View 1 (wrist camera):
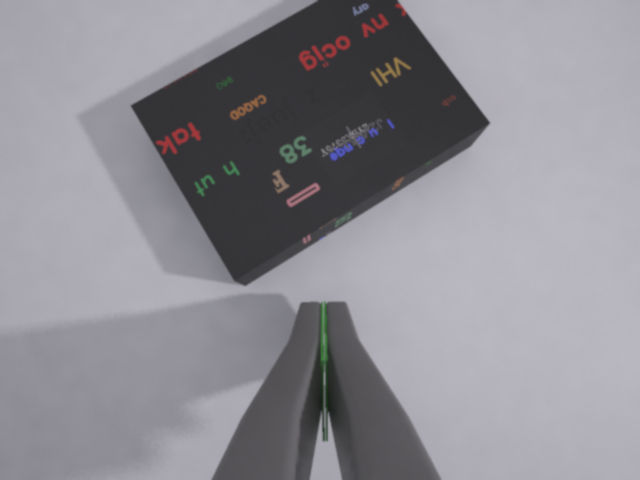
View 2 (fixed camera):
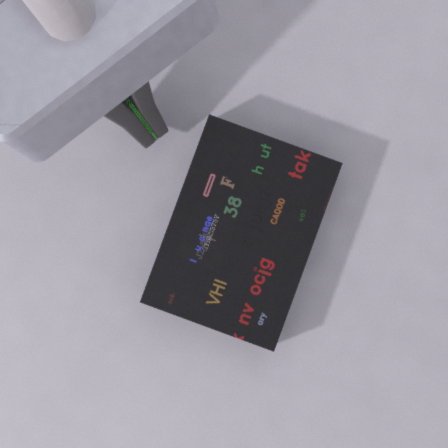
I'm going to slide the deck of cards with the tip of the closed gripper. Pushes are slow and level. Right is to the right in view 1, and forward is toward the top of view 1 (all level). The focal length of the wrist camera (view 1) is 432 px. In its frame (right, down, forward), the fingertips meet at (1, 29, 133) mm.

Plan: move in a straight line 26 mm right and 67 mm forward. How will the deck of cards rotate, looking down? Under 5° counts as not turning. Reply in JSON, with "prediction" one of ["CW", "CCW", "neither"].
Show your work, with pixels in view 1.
The push goes from (323, 335) to (400, 132).
In view 1, it goes mostly up.
The center of mass is at (309, 127).
The push's line passes right of the center of mass.
Pushing up, right of the center of mass, turns it counterclockwise.
Answer: {"prediction": "CCW"}

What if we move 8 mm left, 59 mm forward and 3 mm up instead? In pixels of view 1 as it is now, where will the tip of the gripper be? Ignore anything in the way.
(299, 151)

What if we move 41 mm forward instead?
(323, 207)

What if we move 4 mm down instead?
(323, 336)

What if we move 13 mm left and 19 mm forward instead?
(283, 273)

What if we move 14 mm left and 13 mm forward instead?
(277, 293)
